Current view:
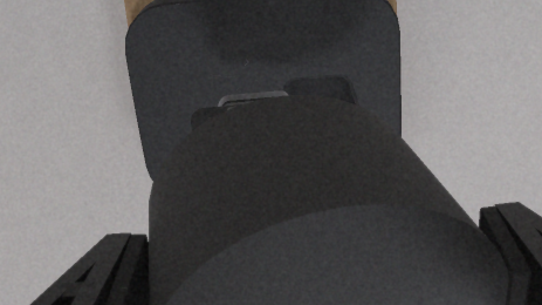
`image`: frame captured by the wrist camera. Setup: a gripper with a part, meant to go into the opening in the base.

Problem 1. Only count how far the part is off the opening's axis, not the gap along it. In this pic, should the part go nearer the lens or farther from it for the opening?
Farther

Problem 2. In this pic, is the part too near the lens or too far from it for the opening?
Too near

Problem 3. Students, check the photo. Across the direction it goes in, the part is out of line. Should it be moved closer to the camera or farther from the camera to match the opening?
Farther

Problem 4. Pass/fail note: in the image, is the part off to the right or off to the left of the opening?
Off to the left

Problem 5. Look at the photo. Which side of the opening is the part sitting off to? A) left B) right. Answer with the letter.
A

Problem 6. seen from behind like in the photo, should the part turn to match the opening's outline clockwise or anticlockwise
anticlockwise

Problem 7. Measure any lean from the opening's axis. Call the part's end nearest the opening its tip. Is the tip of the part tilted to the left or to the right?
The tip is tilted to the left.

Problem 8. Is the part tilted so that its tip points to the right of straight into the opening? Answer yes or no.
no
